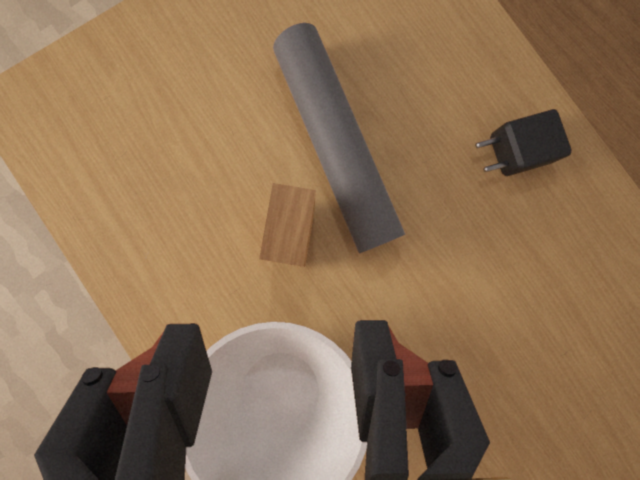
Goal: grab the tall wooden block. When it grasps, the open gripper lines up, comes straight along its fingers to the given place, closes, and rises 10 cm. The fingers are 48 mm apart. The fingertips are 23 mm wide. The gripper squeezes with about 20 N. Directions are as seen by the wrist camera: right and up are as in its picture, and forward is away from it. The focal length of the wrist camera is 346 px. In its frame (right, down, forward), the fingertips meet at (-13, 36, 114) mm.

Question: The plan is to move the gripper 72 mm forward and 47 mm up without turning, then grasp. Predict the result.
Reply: It's held firmly, and lifts cleanly.

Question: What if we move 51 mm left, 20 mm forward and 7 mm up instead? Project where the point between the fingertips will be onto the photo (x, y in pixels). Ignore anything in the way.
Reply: (154, 312)

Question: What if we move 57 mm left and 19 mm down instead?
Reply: (107, 404)

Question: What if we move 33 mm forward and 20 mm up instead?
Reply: (289, 275)

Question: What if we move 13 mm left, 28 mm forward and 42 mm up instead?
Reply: (256, 223)

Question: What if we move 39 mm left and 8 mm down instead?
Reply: (162, 370)

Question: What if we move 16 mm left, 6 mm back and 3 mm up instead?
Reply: (227, 344)

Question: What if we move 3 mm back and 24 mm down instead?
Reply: (279, 426)
